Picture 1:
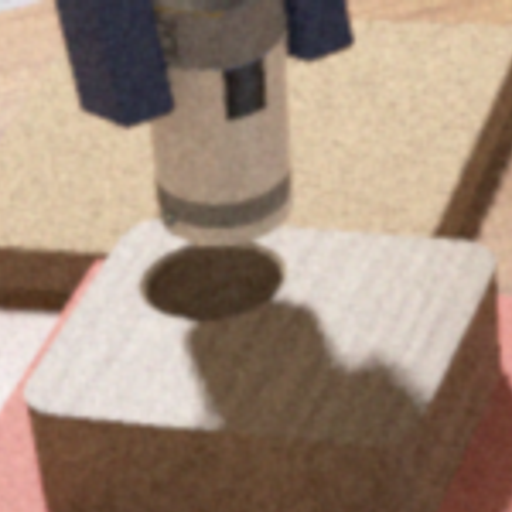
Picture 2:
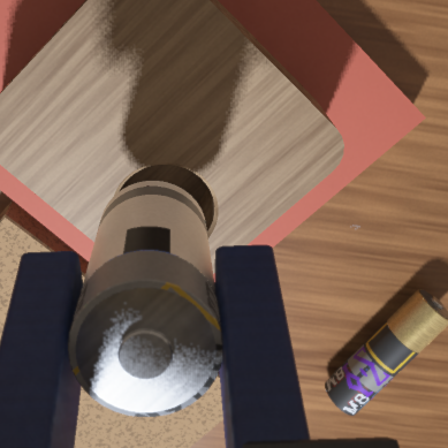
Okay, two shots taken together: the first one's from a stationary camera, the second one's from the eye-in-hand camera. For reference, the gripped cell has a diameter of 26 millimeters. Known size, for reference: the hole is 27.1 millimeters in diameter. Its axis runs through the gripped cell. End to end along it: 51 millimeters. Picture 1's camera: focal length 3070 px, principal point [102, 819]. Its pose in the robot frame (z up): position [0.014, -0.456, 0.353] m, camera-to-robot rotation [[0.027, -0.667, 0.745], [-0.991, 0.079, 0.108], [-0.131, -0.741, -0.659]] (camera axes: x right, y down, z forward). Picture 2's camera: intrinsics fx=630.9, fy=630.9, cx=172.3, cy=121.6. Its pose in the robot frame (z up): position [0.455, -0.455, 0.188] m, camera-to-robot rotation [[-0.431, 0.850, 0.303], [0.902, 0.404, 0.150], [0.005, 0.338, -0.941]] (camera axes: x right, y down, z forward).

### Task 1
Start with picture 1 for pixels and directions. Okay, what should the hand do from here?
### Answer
Tilt the gripped cell's tail end 2 deg left and 6 deg to the far side, pivoting on its tip. Move the gripped cell 4.0 mm left and 2.6 mm to the far side. Then guide it straight in.
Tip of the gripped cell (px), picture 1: [225, 206]
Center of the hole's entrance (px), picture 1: [213, 279]
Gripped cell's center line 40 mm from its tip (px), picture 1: [212, 23]
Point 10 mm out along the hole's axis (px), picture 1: [207, 234]
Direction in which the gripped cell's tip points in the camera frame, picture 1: [0.09, 0.68, 0.73]
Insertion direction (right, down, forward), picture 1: [0.13, 0.74, 0.66]
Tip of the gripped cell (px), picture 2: [153, 230]
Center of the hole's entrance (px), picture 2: [164, 211]
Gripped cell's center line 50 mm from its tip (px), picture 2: [145, 351]
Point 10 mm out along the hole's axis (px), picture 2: [164, 230]
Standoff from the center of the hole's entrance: 17.1 mm
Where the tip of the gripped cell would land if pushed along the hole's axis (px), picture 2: [154, 198]
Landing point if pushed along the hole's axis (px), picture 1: [234, 283]

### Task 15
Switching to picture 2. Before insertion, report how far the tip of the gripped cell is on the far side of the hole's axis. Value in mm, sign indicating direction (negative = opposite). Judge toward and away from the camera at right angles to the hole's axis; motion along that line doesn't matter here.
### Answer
-3.8

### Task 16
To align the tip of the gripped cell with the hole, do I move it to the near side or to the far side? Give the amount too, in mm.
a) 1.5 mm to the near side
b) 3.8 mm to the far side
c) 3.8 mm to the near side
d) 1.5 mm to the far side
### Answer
b
